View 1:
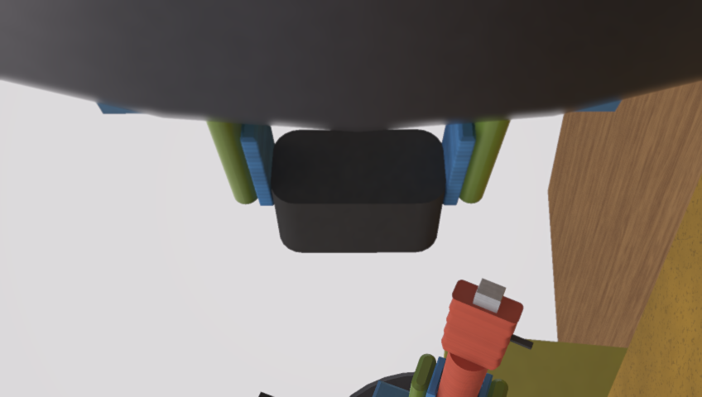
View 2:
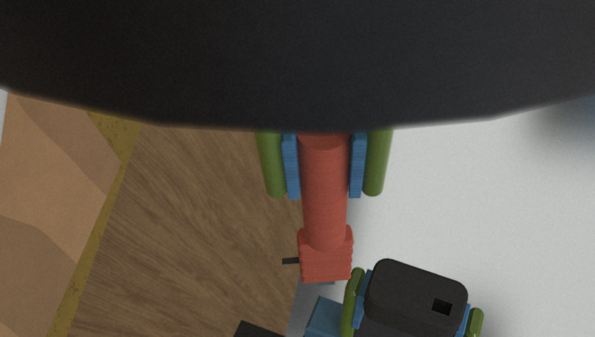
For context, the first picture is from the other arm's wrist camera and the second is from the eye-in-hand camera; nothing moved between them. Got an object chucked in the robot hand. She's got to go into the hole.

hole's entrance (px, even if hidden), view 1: [315, 227]
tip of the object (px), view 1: [491, 289]
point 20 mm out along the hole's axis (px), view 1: [320, 280]
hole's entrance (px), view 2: [442, 306]
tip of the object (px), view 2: [325, 279]
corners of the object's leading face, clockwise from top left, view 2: [316, 274], [333, 273], [335, 284], [317, 286]
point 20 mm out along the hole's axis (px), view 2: [454, 281]
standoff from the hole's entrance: 0.010 m
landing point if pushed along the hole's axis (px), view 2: [325, 292]
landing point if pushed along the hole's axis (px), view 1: [500, 262]
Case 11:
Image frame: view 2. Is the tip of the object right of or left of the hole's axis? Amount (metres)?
0.032 m left
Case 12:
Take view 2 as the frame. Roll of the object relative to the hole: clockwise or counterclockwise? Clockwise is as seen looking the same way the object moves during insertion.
counterclockwise
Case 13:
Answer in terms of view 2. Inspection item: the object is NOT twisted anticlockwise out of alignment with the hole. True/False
False
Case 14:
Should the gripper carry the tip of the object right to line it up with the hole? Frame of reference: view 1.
no
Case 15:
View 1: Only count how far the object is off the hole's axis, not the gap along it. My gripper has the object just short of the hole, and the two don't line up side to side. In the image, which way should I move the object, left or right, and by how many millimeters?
Left, 33 mm
